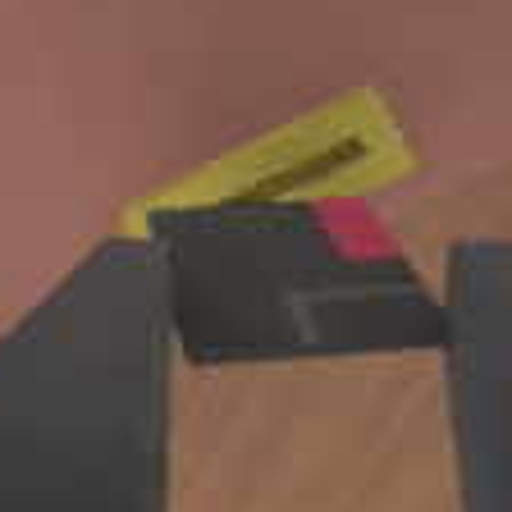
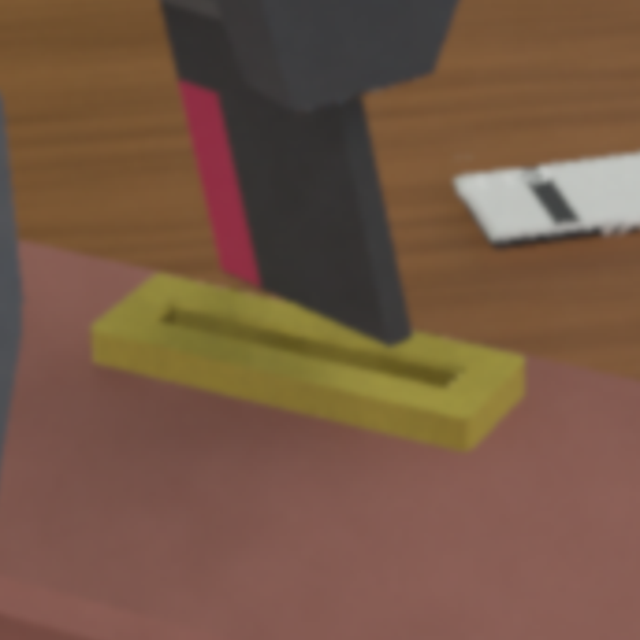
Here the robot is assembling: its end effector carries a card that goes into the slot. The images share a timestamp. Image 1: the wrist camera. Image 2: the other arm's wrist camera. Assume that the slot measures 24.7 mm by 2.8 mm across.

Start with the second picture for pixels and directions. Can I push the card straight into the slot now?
No. Swing the card's back end 10° right and 5° to the near side, pivoting on its leading end. Twist it 29° counterclockwise, as seen from its back end. Shift the card 0.8 mm left and 0.9 mm to the far side. Then slide it straight in.
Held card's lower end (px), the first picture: (255, 210)
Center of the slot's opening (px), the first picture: (265, 193)
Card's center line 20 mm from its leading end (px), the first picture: (293, 289)
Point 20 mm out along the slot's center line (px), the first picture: (270, 287)
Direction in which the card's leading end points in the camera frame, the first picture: [-0.12, -0.41, 0.91]
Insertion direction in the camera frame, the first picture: [0.05, -0.50, 0.86]
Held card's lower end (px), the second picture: (314, 305)
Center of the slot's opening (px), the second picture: (305, 343)
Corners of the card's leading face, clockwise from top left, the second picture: (222, 274), (245, 264), (413, 338), (389, 349)
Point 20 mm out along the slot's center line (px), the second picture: (298, 103)
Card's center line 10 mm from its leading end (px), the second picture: (287, 183)
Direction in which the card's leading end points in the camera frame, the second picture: [0.19, 0.92, 0.34]
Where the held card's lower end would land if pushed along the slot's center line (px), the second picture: (315, 348)
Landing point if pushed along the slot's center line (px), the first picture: (254, 194)
